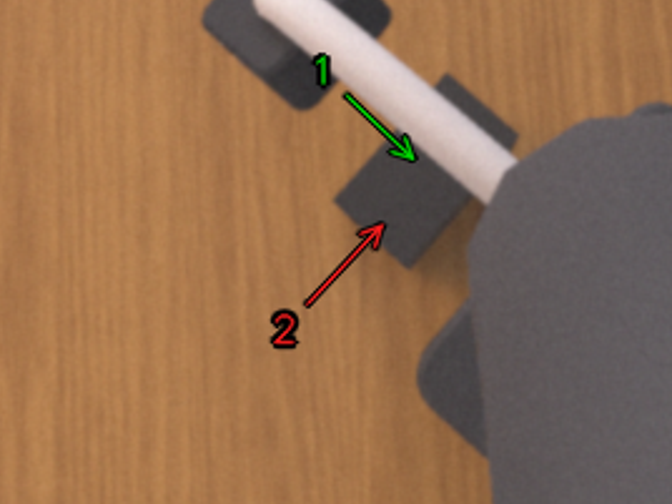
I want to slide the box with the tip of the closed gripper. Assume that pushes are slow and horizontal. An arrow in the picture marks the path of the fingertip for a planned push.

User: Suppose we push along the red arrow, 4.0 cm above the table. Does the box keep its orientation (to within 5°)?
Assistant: Yes
